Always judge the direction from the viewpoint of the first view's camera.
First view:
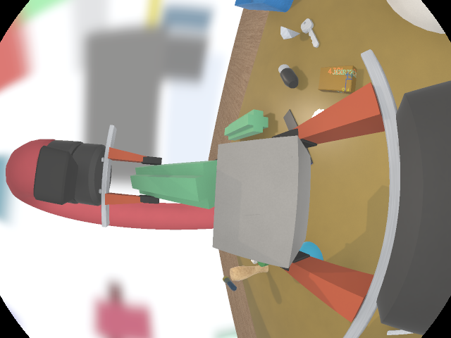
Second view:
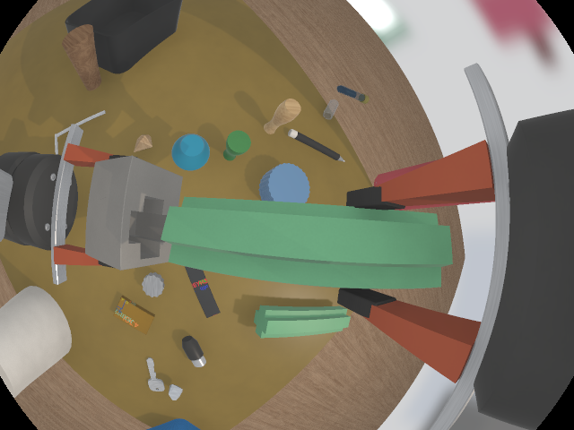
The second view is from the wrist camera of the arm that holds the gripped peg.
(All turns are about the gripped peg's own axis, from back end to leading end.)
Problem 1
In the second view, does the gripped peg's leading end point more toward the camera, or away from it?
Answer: away
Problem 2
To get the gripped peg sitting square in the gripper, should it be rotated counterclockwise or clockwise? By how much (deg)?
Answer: clockwise, 15.8 degrees
